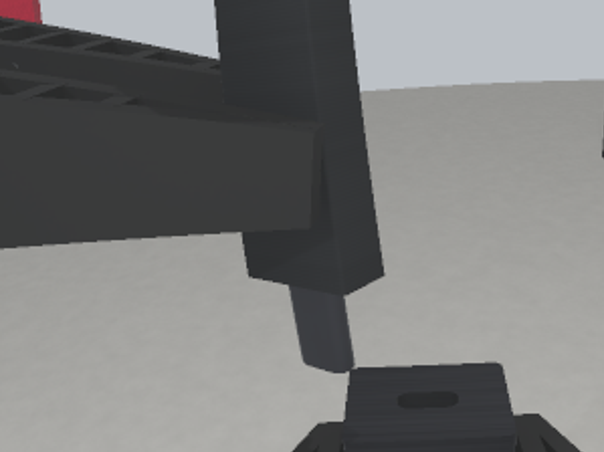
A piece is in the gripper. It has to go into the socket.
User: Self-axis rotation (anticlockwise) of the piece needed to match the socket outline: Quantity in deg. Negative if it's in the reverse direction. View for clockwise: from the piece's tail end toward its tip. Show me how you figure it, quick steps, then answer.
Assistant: Across its tip, its midline runs from (320, 369) to (337, 358)
Matched to the socket, that would run from (327, 369) to (330, 358)
So it's rolled about 37° clockwise
Answer: 37
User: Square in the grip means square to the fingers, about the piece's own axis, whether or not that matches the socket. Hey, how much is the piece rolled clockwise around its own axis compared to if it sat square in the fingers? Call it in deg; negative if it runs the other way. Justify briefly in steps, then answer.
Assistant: Across its tip, its midline runs from (320, 369) to (337, 358)
Square in the fingers, that would run from (325, 369) to (331, 358)
So it's rolled about 29° clockwise
Answer: 29
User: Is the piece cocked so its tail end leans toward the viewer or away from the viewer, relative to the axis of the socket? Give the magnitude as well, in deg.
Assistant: 6° away
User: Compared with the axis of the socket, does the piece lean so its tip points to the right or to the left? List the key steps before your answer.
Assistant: Tip at (328, 364)
30 mm back along its center line: (294, 140)
If it were straight, that would be at (306, 144)
The difference has a component of 14.8 px to the left
At about 8.37 px/mm, that's 14.8 / 8.37 = 1.8 mm
Its tail end leans asin(1.8 / 30) = 3° that way, so its tip points to the right
Answer: Right
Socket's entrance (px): (427, 399)
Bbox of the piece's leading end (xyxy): [304, 354, 354, 373]
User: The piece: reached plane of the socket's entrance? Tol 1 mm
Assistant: No
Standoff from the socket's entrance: 6.6 mm
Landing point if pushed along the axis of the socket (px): (333, 403)
